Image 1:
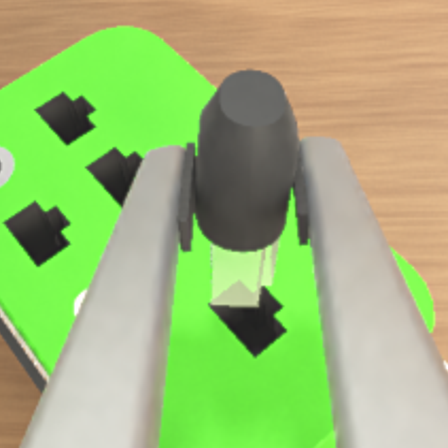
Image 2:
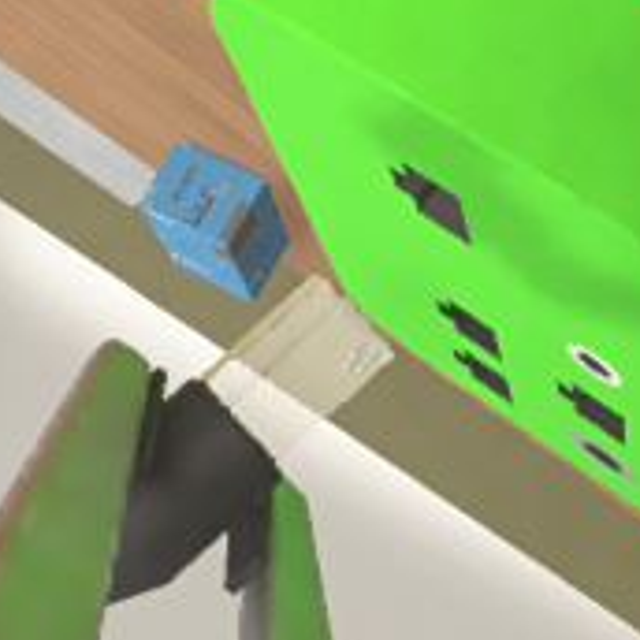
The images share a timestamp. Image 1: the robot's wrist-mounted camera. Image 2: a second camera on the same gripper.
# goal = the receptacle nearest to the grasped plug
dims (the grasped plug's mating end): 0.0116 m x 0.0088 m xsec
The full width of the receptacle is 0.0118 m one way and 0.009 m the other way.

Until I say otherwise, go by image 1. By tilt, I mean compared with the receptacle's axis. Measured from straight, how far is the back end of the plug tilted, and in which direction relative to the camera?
5°, away from the camera

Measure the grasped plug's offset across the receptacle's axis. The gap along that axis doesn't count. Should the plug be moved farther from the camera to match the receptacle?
No

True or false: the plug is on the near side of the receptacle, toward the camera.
False

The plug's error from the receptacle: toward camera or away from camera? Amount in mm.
Away from camera, 1.3 mm.

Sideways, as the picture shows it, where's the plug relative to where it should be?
Too far left

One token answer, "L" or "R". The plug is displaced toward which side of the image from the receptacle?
L

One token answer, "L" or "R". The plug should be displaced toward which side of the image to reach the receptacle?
R

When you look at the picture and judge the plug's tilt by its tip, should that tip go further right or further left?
The tip should go further right.

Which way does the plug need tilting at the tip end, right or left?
Right

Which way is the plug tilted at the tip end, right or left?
Left

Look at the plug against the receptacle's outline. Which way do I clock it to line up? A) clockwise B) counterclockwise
B

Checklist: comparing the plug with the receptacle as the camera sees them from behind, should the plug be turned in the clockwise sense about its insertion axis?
No
